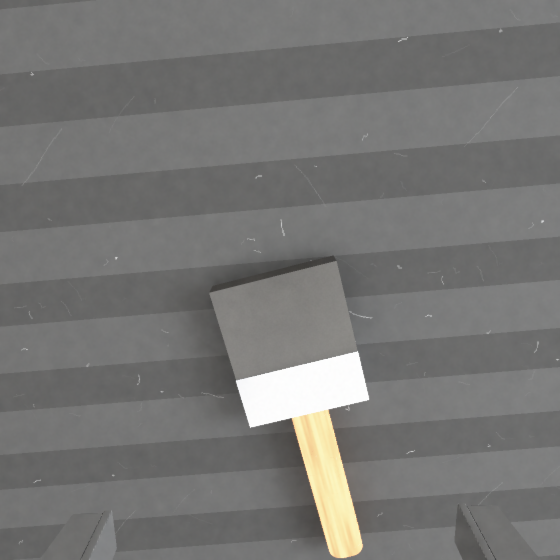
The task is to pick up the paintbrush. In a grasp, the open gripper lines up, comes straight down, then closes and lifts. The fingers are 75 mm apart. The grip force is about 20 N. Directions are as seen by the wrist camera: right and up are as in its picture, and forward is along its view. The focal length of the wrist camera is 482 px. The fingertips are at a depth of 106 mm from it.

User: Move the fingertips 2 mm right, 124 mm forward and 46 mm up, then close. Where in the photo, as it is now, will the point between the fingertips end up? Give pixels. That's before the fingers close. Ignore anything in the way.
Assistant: (285, 297)

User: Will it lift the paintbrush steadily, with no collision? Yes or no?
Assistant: Yes

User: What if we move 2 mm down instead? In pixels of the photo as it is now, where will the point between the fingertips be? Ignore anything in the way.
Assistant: (285, 535)

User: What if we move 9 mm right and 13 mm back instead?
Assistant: (334, 559)

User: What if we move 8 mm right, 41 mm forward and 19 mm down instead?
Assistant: (310, 518)

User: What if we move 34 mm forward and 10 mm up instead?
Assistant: (283, 431)

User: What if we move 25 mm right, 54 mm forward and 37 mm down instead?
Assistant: (358, 553)
